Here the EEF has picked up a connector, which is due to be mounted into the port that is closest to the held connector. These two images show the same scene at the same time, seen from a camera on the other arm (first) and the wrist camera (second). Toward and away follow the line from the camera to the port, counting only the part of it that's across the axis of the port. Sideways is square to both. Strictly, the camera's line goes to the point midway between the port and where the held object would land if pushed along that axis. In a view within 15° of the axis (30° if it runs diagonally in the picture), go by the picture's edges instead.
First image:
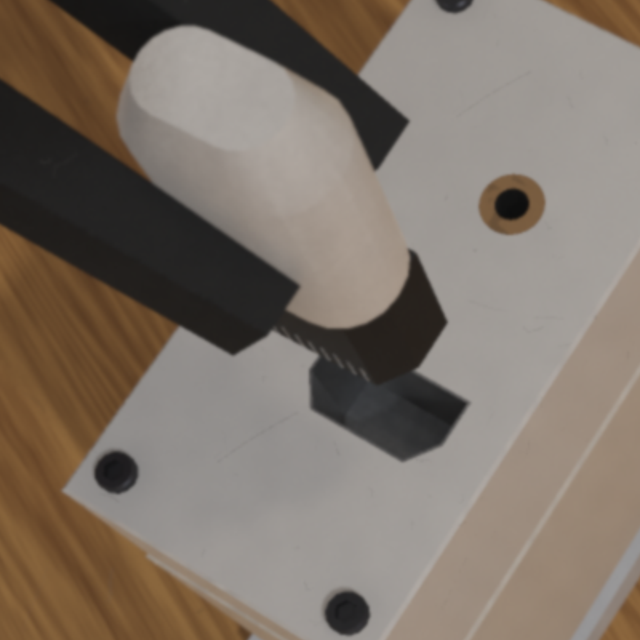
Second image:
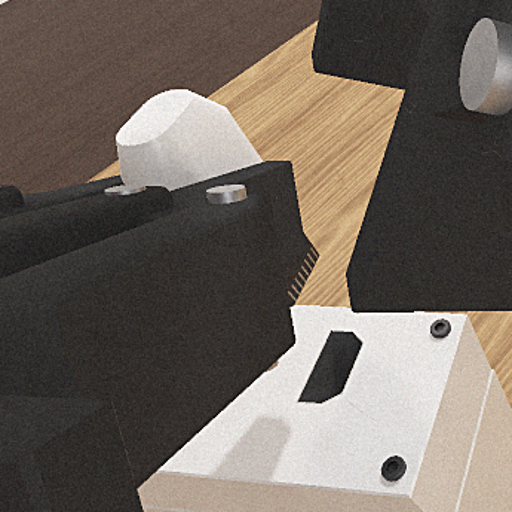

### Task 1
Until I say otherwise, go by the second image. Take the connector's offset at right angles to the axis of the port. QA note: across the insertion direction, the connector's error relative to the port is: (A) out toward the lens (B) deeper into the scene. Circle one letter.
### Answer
B

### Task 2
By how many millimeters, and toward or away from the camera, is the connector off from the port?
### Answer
3 mm away from the camera.

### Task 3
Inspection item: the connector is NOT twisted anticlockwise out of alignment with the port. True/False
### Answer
False

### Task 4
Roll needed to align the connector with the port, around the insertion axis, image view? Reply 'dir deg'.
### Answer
cw 2

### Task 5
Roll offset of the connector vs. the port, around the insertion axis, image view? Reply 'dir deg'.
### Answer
ccw 2

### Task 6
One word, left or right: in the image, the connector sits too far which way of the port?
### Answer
right

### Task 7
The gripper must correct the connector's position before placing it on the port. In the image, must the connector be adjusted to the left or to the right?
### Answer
To the left

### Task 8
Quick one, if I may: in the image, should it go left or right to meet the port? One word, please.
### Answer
left
